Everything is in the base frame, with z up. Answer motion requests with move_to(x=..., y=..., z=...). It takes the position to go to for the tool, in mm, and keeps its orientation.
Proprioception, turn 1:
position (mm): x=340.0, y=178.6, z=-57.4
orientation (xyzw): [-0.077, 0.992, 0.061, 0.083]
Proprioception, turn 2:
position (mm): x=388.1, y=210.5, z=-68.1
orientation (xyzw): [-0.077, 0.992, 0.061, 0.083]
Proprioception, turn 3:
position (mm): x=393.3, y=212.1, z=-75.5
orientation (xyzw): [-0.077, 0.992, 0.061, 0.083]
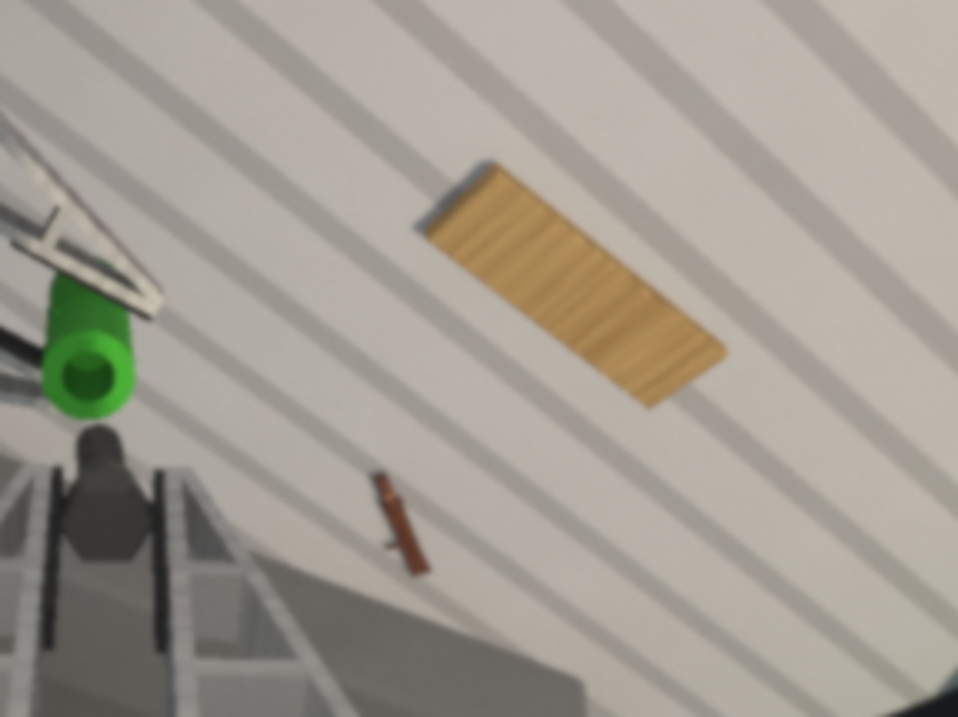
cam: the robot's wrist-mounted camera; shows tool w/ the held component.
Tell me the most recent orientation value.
[-0.077, 0.992, 0.061, 0.083]

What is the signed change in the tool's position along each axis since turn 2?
x=5.2, y=1.6, z=-7.4

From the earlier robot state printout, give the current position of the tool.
x=393.3, y=212.1, z=-75.5
